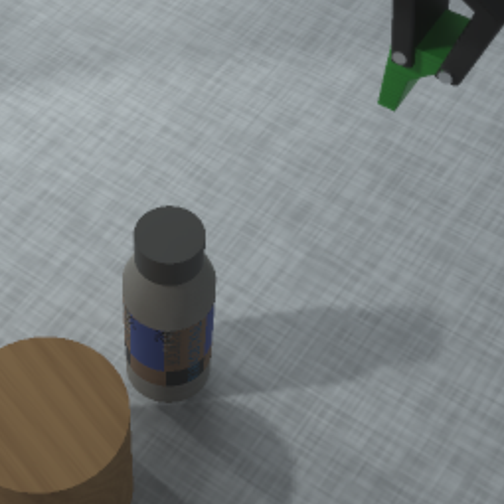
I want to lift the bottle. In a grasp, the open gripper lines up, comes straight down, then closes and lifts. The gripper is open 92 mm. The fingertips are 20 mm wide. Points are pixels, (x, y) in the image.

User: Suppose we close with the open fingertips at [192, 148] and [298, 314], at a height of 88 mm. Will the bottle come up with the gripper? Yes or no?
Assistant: No
